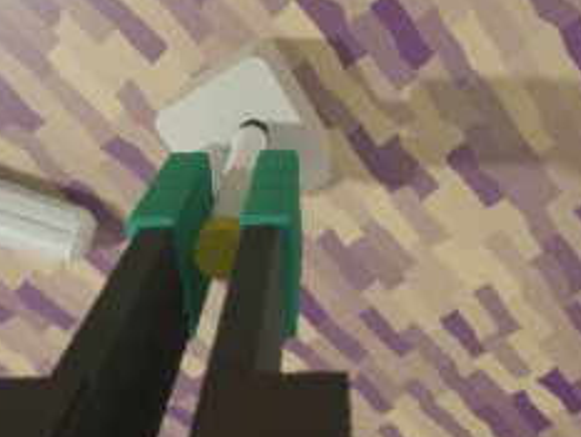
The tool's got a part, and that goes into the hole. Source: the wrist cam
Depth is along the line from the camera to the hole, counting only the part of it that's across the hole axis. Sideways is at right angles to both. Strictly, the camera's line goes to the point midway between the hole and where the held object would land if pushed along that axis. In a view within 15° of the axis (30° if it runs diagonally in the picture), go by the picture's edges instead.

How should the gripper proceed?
It's lined up and straight, so guide it straight in.

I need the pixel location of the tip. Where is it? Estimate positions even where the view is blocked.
(251, 140)

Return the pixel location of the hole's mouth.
(253, 135)

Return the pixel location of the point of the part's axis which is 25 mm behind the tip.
(243, 171)

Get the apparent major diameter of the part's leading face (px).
29

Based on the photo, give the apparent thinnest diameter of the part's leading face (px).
27

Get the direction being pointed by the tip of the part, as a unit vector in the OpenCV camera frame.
[-0.02, -0.48, 0.88]

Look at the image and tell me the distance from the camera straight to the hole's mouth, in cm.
18.8 cm

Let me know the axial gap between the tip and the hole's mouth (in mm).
5

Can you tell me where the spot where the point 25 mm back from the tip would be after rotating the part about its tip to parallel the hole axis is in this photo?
(241, 171)

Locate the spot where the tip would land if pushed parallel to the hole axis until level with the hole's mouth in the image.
(253, 135)
